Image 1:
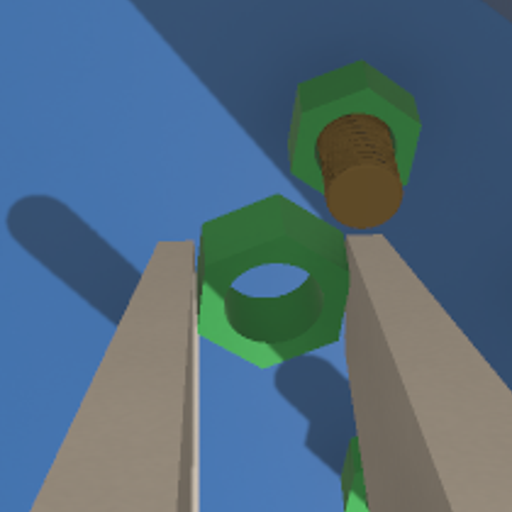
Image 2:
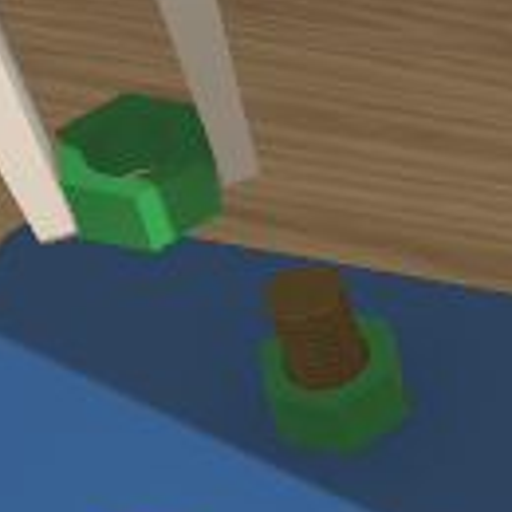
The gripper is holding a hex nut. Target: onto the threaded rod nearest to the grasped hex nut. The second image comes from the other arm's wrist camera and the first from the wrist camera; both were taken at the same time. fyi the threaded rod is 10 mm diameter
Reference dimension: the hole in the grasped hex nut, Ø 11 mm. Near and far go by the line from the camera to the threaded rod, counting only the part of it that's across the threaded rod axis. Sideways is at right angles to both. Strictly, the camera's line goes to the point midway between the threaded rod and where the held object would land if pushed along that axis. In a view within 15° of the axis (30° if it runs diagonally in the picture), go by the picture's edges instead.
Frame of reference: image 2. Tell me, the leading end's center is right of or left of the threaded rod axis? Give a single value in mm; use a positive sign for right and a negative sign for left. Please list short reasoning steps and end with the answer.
Leading end at (149, 199), threaded rod at (303, 289)
Gap along the axis ≈ 17.4 mm
Pushed straight on, it lands at (191, 305)
Its miss has a component of 110.0 px left
Scale that way ≈ 8.45 px/mm
Offset = 110.0 / 8.45 = 13.0 mm
=> -13.0

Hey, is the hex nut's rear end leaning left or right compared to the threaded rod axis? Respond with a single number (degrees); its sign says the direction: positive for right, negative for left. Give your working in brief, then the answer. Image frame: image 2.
Leading end at (149, 199)
10 mm back along its center line: (126, 133)
If it were straight, that would be at (123, 134)
The difference has a component of 3.6 px right
At about 9.21 px/mm, that's 3.6 / 9.21 = 0.4 mm
Its rear end leans asin(0.4 / 10) = 2° that way, so its leading end points left
=> 2
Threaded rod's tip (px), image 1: (364, 198)
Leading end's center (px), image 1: (267, 259)
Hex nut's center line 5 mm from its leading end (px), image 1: (270, 285)
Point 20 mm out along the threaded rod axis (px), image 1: (382, 291)
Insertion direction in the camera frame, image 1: [-0.01, -0.60, 0.80]
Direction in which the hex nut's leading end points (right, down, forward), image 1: [-0.05, -0.60, 0.80]
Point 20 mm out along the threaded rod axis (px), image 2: (260, 166)
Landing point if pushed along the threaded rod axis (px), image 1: (261, 180)
